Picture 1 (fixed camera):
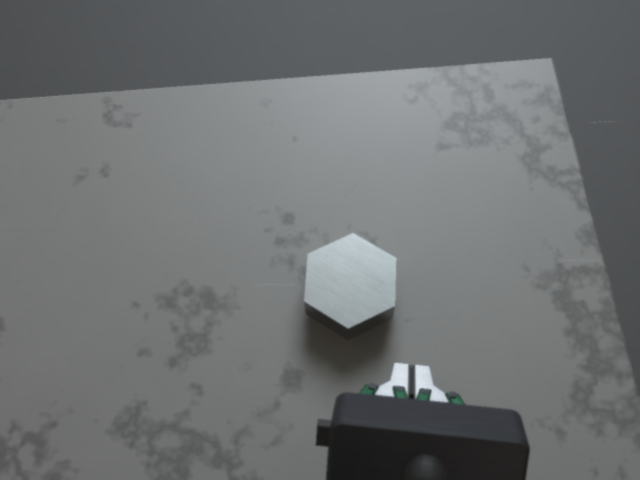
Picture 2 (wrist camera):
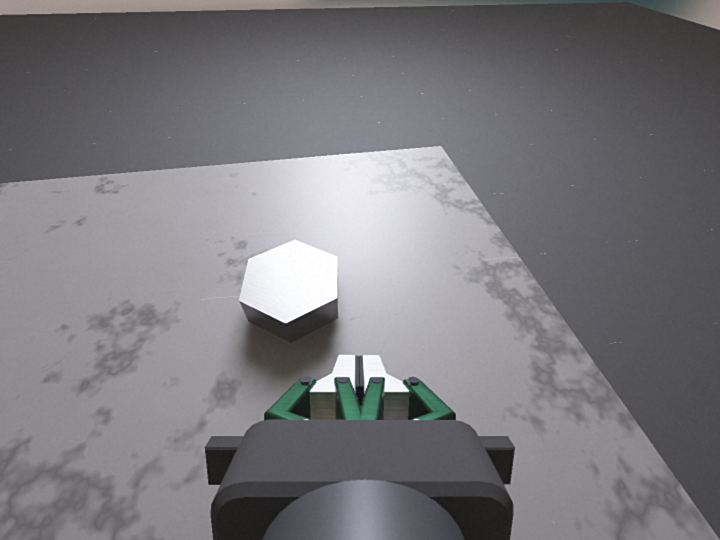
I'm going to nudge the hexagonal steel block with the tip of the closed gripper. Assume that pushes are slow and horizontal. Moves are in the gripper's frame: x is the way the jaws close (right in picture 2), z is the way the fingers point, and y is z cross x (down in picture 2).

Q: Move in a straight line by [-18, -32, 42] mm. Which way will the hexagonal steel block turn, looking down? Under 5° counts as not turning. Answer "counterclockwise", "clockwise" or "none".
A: counterclockwise

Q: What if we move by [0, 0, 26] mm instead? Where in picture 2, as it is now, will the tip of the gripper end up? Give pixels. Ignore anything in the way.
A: [358, 347]

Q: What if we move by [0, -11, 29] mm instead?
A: [358, 326]

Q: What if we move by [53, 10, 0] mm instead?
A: [462, 387]

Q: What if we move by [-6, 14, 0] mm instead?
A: [346, 395]
